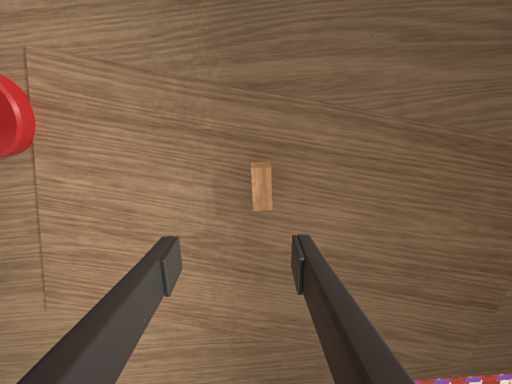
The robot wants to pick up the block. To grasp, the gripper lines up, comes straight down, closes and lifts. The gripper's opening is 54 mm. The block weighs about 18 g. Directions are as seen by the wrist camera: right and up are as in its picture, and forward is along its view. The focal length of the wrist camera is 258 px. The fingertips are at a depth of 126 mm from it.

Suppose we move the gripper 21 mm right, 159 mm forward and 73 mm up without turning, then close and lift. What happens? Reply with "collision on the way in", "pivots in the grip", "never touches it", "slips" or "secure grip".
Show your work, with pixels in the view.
Open fingertips: (241, 152) and (290, 152)
Their height above the table: 7 mm
Way in: clear.
Between the pads: nothing. They close 3 mm to the side of it.
Answer: never touches it

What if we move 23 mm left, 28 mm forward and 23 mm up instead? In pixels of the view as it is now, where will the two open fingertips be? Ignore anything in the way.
(155, 203) and (245, 202)

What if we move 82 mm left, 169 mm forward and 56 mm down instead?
(152, 267) and (199, 266)

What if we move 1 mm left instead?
(179, 252) and (289, 251)

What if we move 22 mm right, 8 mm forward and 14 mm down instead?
(227, 275) and (330, 273)

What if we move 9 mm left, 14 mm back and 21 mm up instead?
(151, 211) and (275, 209)

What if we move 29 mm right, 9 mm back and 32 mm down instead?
(239, 327) and (357, 325)

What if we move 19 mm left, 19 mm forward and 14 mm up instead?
(156, 219) and (252, 218)

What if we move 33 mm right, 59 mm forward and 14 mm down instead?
(250, 252) and (325, 251)
